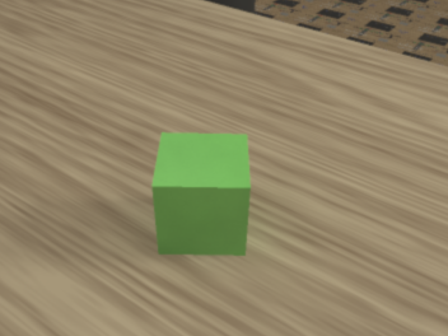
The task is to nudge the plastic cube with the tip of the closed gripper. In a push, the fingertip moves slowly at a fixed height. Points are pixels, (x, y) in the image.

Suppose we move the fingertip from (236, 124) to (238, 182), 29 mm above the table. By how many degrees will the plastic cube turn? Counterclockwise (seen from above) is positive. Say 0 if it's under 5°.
-22

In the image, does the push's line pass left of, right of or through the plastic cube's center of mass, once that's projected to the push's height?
Right of it

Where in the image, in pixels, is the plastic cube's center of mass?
(203, 193)

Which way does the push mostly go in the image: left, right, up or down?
down
